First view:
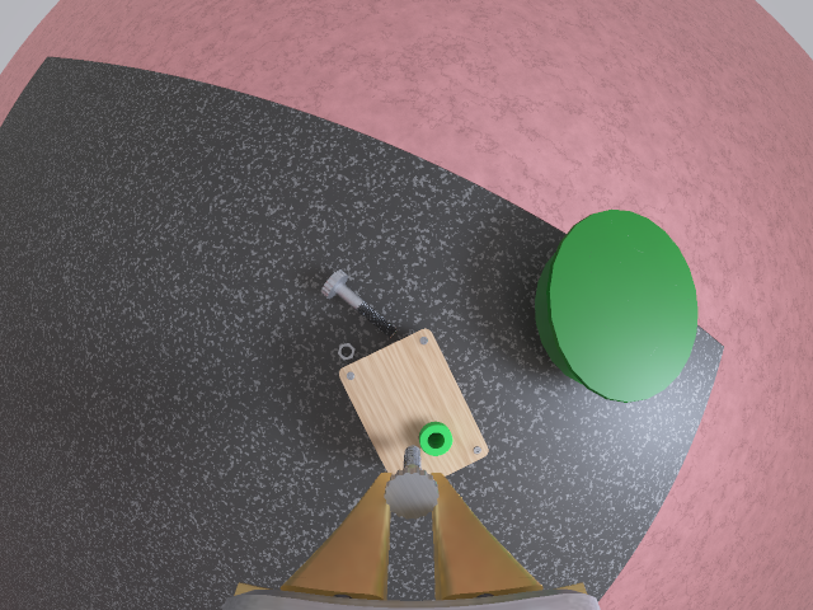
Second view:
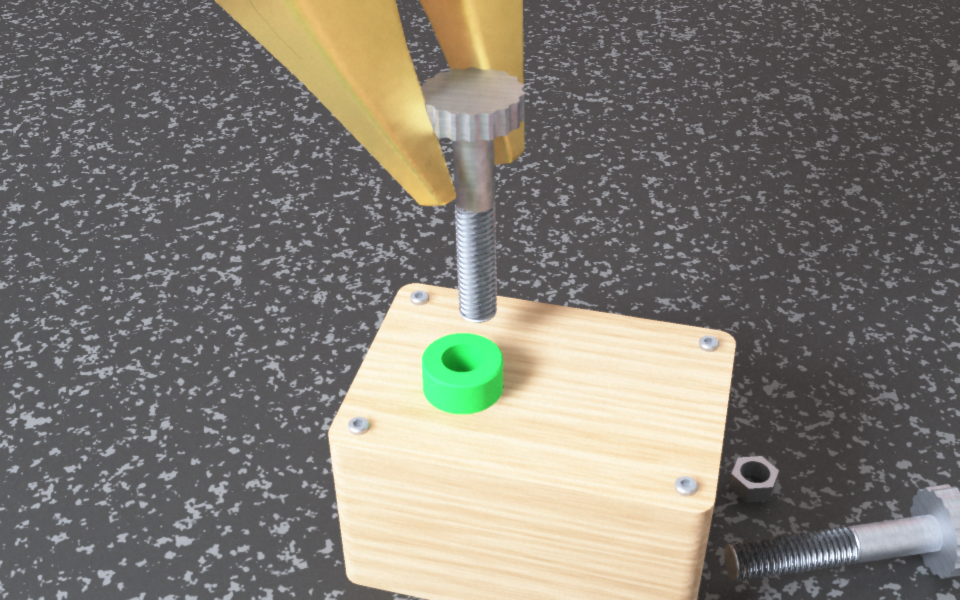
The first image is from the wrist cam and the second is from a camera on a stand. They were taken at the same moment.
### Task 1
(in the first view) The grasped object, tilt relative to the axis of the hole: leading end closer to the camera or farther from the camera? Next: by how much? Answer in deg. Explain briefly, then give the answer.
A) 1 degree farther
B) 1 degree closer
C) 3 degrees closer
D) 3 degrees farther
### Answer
If it were straight, the grasped object would be seen about 16° from end-on
It's seen about 19° from end-on
Its tail end leans 19 - 16 = 3° farther from the camera, so its leading end points closer to the camera
Answer: C
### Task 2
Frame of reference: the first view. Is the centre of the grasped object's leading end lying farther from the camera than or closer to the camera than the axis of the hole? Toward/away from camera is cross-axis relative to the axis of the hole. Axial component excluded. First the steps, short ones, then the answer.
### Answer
The first view: leading end at (412, 452), hole at (436, 440)
The second view: leading end at (478, 312), hole at (462, 358)
Let g be the gap along the axis, d the offset away from the first view's camera, and s the offset to the right in the first view
s ≈ -12.4 mm
In the first view it looks 2.1 mm out along the axis: 0.26 g + 0.96 d + 0.13 s = 2.1
In the second view it looks 9.4 mm out along the axis: 0.74 g + 0.35 d - 0.57 s = 9.4
Solving: g = 1.5 mm, d = 3.5 mm
Answer: farther
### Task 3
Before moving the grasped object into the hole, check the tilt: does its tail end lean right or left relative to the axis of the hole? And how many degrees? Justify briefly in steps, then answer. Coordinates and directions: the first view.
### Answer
Leading end at (412, 452)
50 mm back along its center line: (411, 496)
If it were straight, that would be at (415, 491)
The difference has a component of 4.3 px left
At about 2.86 px/mm, that's 4.3 / 2.86 = 1.5 mm
Its tail end leans asin(1.5 / 50) = 2° that way, so its leading end points right
Answer: left, 2 degrees
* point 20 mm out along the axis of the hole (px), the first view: (440, 451)
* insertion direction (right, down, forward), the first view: [0.02, 0.13, 0.99]
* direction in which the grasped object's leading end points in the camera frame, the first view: [0.04, 0.10, 0.99]
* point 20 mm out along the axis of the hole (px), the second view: (460, 279)
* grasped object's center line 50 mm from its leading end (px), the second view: (471, 92)
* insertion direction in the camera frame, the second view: [0.01, 0.77, 0.63]
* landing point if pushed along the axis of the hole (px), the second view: (478, 317)
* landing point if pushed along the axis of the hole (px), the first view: (412, 451)
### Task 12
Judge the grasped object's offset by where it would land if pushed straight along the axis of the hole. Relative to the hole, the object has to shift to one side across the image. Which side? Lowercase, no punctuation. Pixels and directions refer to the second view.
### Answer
left
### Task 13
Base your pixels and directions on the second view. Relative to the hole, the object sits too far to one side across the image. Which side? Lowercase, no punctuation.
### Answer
right
